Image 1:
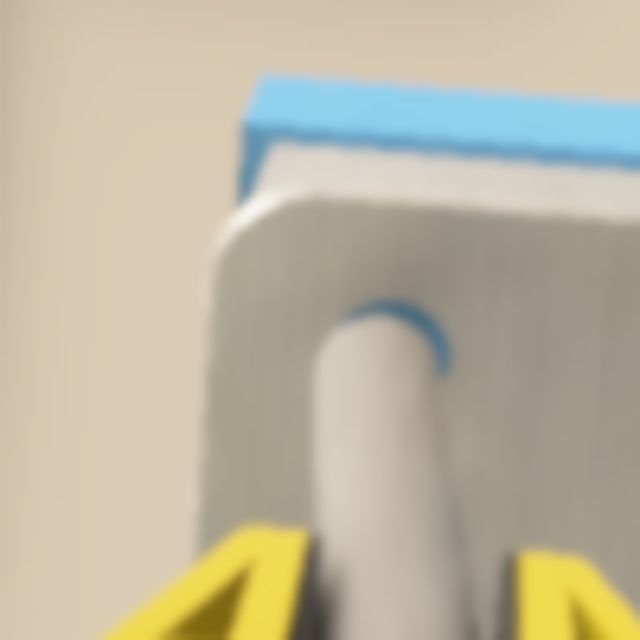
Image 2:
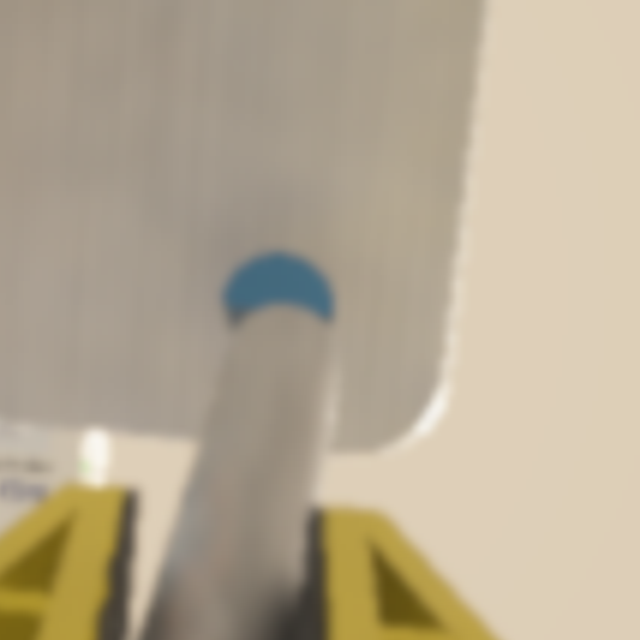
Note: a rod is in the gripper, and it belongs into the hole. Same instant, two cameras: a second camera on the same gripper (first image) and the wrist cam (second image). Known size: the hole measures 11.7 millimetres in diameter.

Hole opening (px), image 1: (390, 359)
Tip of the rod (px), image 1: (377, 376)
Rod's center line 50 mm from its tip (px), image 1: (391, 570)
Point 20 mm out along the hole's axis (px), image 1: (384, 419)
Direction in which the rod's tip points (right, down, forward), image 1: [0.03, -0.25, 0.97]
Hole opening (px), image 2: (277, 307)
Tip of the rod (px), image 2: (283, 360)
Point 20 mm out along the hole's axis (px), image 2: (272, 369)
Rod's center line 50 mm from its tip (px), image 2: (237, 558)
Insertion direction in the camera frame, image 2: [0.10, -0.28, 0.95]
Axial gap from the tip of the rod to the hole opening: 12 mm
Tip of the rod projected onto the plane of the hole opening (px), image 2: (286, 323)
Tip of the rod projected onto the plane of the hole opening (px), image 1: (380, 342)
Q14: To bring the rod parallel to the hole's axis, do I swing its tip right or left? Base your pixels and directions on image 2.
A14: Left
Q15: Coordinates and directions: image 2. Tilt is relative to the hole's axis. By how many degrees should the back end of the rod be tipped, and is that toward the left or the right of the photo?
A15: 3°, toward the right.
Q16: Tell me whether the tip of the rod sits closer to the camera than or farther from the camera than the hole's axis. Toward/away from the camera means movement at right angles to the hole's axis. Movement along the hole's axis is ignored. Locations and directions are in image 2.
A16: Farther
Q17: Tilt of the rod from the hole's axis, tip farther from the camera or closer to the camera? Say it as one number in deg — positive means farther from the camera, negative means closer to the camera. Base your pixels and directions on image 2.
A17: 0
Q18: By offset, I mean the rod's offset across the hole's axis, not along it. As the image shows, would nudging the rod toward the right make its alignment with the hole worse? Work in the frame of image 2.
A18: Yes
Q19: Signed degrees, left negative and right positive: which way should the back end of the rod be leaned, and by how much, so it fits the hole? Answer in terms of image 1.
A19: -3°
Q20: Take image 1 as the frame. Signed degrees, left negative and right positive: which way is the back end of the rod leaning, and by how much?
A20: +3°
